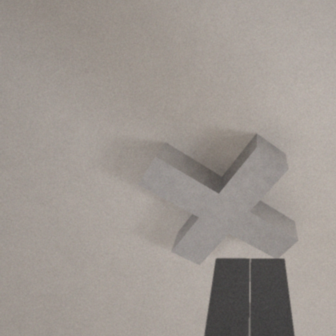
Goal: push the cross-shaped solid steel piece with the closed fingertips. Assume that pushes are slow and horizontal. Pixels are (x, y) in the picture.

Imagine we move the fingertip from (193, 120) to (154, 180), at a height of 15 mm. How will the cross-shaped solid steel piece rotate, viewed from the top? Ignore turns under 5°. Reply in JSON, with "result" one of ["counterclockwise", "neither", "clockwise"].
{"result": "counterclockwise"}

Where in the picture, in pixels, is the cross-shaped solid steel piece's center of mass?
(225, 205)
